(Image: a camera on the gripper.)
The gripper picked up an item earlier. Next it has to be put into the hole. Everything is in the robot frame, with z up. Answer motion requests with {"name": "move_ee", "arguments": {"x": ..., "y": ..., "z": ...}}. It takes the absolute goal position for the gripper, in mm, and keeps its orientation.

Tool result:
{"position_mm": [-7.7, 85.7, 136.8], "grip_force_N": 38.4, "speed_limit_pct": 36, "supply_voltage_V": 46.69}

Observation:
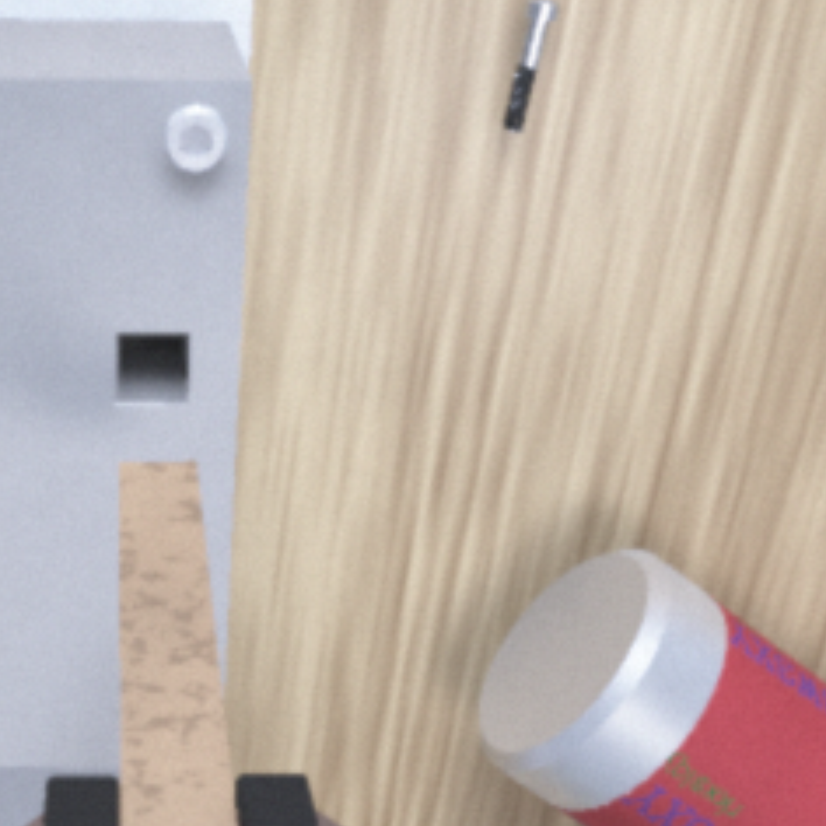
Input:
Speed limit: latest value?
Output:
36%
